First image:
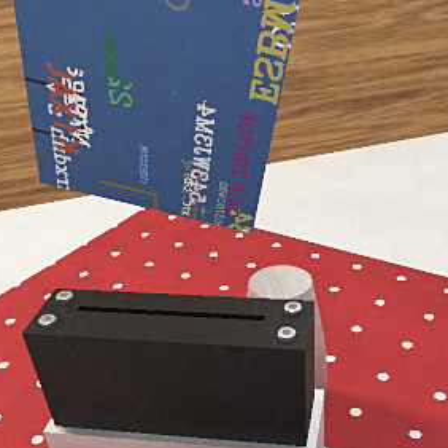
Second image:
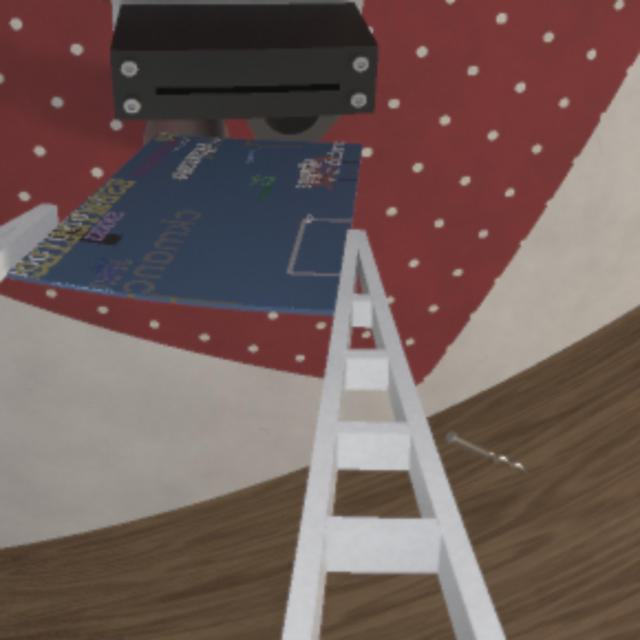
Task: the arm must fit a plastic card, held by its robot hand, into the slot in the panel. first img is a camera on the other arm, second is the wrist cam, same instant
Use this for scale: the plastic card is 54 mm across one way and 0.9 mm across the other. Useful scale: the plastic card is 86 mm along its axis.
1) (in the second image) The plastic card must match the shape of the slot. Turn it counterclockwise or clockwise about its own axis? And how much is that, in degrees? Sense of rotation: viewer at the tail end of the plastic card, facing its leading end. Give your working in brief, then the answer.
Across its leading end, its midline runs from (162, 135) to (357, 144)
Matched to the slot, that would run from (162, 132) to (357, 147)
So it's rolled about 2° counterclockwise
Final answer: 2 deg clockwise

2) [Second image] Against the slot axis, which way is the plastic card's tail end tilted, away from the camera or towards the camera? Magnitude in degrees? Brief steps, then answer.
Leading end at (257, 141)
50 mm back along its center line: (214, 214)
If it were straight, that would be at (281, 266)
The difference has a component of 51.9 px towards the camera
At about 3.79 px/mm, that's 51.9 / 3.79 = 13.7 mm
Its tail end leans asin(13.7 / 50) = 16° that way, so its leading end points away from the camera
Final answer: 16 deg towards

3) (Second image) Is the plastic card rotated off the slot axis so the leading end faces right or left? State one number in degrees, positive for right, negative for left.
13

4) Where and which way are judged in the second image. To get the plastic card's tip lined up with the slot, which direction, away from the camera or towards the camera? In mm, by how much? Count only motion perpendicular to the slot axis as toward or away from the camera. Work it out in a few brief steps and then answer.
The second image: leading end at (257, 141), slot at (248, 89)
The first image: leading end at (147, 207), slot at (169, 313)
Let g be the gap along the axis, d the offset away from the second image's camera, and s the offset to the right in the second image
s ≈ 0.3 mm
In the second image it looks 13.6 mm out along the axis: 0.47 g + 0.88 d = 13.6
In the first image it looks 26.7 mm out along the axis: 0.84 g + 0.53 d + 0.13 s = 26.7
Solving: g = 33.2 mm, d = -2.3 mm
Final answer: 2.3 mm away
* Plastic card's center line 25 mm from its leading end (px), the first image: (149, 120)
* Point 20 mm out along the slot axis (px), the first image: (158, 250)
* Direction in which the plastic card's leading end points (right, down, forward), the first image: [-0.17, 0.54, 0.82]
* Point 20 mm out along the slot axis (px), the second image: (253, 123)
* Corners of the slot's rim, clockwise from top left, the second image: (155, 87), (339, 83), (339, 90), (155, 94)
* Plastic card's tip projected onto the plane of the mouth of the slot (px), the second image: (248, 82)
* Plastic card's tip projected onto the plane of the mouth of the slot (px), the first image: (167, 318)
